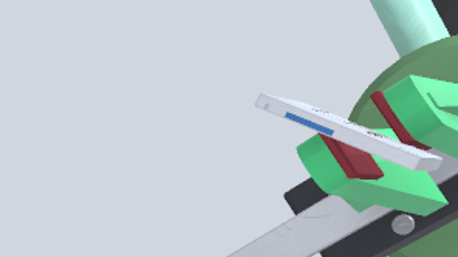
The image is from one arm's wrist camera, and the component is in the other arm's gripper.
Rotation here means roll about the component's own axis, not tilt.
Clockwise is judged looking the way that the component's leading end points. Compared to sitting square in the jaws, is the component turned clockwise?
yes
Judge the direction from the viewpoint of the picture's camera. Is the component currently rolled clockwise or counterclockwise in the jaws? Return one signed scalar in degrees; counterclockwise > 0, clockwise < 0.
31.8
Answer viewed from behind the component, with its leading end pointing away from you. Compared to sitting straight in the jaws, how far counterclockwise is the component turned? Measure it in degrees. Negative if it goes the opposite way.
-31.8
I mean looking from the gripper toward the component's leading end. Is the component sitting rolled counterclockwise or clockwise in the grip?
clockwise
